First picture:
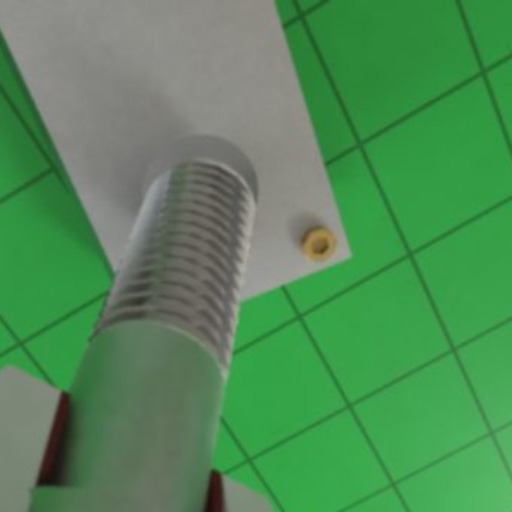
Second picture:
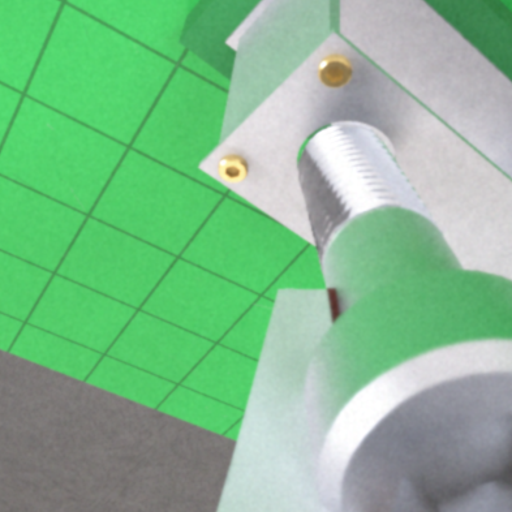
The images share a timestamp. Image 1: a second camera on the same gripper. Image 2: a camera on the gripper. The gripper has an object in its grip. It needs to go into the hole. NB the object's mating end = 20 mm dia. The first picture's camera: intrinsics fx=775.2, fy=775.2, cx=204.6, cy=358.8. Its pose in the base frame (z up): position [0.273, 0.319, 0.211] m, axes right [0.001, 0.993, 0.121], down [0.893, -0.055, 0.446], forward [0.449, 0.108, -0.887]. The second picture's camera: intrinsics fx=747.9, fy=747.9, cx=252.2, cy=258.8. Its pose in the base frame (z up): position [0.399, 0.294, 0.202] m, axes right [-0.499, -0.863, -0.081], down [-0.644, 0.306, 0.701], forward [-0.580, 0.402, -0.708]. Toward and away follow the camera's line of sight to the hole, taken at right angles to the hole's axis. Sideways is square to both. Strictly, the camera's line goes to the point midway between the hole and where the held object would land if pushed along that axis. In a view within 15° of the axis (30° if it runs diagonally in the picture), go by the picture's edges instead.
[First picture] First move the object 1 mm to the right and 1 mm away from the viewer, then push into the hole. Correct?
No. That move goes the wrong way. Swing the object's tail end 18.8 degrees to the right and 6.7 degrees toward the viewer, pivoting on its leading end. Move the object 1 mm to the right and 1 mm toward the viewer. Then slide it straight in.
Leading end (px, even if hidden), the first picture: (202, 206)
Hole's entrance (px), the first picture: (200, 194)
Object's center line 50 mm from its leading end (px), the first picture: (148, 395)
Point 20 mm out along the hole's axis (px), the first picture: (215, 226)
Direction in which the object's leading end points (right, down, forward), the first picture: [0.14, -0.64, 0.76]
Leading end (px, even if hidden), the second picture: (343, 167)
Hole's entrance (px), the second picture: (346, 162)
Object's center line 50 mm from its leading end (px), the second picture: (389, 274)
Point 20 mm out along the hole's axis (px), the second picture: (346, 225)
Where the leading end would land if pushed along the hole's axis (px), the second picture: (343, 157)
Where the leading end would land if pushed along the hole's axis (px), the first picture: (199, 201)

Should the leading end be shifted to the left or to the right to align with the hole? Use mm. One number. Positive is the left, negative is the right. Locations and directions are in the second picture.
0
